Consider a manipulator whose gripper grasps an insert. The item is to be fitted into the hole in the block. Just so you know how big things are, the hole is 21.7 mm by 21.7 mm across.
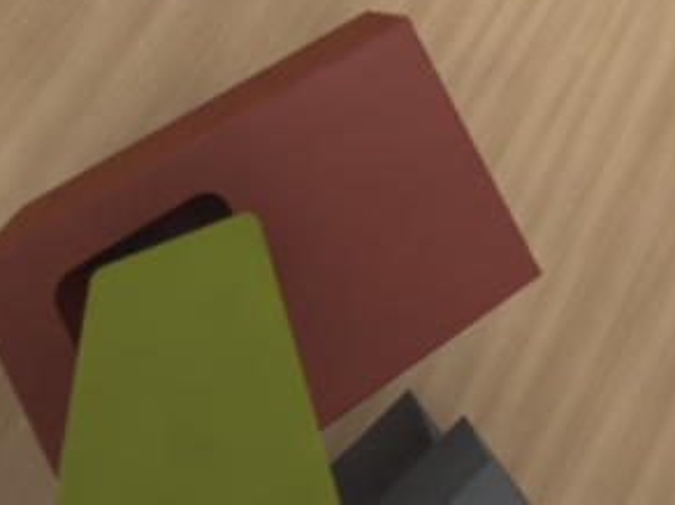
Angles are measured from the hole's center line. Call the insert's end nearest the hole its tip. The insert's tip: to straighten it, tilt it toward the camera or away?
Away, by 7°.
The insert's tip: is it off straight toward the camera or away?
Toward, by 7°.
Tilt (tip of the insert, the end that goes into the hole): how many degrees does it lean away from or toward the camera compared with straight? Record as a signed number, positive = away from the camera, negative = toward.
-7°
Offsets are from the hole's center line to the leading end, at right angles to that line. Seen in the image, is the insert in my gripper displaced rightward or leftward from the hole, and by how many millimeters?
Rightward, 2 mm
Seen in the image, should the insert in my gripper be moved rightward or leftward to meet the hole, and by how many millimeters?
Leftward, 2 mm
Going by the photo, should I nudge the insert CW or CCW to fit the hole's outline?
Nudge it 11° CCW.
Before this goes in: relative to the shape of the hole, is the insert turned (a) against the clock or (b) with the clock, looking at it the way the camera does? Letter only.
b
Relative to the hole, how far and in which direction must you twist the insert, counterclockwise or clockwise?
Twist it 11° counterclockwise.
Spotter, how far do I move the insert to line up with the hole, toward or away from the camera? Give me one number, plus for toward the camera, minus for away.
-1 mm
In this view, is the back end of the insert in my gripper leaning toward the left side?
No
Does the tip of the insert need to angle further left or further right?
Further right
